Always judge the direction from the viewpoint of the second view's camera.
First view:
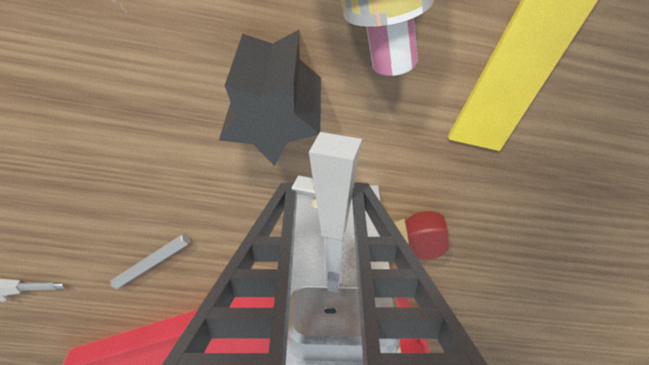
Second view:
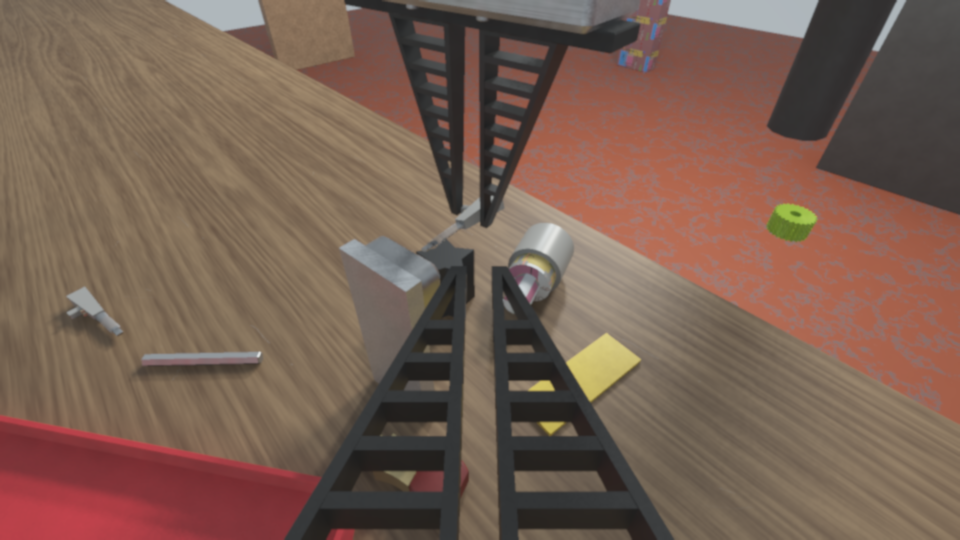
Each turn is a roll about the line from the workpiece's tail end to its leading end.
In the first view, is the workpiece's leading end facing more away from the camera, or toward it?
Away

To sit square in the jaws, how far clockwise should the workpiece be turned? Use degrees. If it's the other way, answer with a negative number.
17
